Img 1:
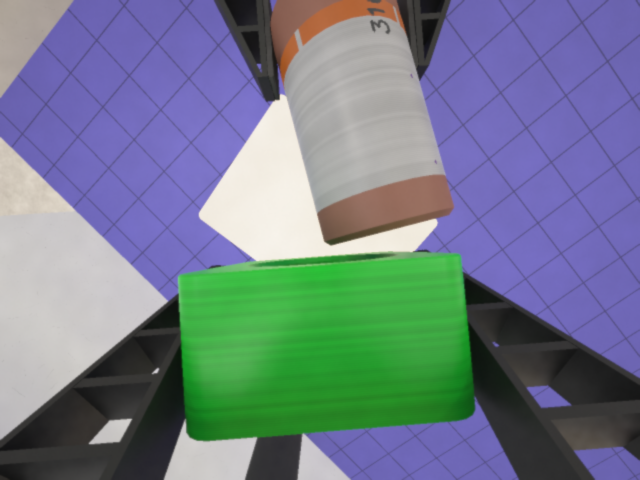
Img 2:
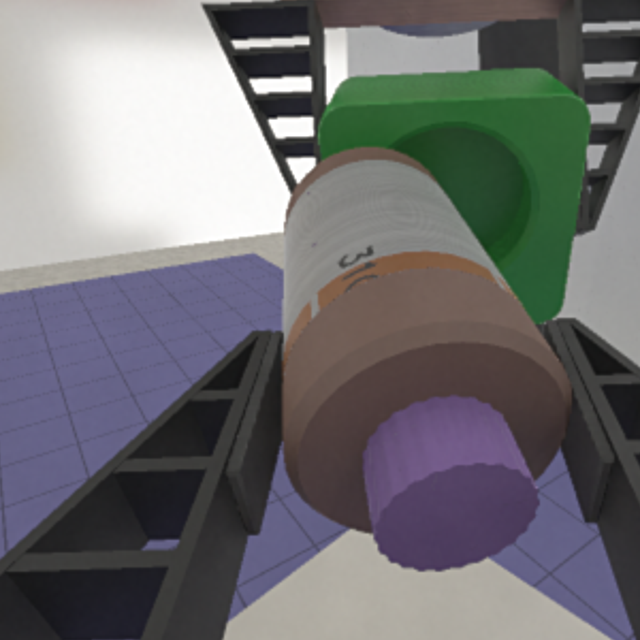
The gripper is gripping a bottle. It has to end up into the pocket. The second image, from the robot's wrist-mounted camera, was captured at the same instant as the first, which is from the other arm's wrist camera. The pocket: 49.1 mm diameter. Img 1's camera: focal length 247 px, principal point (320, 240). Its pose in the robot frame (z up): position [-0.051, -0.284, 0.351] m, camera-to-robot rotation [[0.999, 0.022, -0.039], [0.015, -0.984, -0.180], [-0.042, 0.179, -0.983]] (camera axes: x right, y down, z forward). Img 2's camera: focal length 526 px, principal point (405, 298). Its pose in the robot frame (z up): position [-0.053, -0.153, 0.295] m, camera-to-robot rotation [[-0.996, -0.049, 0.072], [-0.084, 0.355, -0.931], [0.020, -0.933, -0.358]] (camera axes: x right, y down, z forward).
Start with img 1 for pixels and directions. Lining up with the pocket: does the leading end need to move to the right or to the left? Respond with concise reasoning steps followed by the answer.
Leading end at (386, 231), pocket at (322, 259)
Gap along the axis ≈ 8.3 mm
Pushed straight in, it lands at (388, 254)
Its miss has a component of 65.6 px to the right
Scale that way ≈ 2.78 px/mm
Offset = 65.6 / 2.78 = 23.6 mm
=> Left

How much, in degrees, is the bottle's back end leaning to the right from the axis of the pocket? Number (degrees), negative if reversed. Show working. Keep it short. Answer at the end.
Leading end at (386, 231)
50 mm back along its center line: (351, 101)
If it were straight, that would be at (374, 97)
The difference has a component of 24.3 px to the left
At about 2.76 px/mm, that's 24.3 / 2.76 = 8.8 mm
Its back end leans asin(8.8 / 50) = 10° that way, so its leading end points to the right
=> -10

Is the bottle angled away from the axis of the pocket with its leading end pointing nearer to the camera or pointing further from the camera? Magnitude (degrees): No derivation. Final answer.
1 degree further

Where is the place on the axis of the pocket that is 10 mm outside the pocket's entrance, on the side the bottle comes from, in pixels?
(320, 231)

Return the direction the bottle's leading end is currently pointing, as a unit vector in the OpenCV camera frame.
[0.25, 0.97, -0.04]

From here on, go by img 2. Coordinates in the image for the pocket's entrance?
(449, 213)

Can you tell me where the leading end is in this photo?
(367, 226)

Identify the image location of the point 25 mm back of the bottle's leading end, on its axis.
(380, 269)

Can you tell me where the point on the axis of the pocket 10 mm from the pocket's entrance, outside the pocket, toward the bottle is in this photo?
(452, 228)

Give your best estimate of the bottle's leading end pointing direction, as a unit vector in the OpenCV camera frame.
[-0.19, -0.53, 0.83]

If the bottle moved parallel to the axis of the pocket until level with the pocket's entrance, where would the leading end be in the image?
(368, 214)

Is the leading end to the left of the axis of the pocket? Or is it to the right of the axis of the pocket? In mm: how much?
23.7 mm left

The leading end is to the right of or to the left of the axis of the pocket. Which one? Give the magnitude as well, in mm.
23.7 mm left
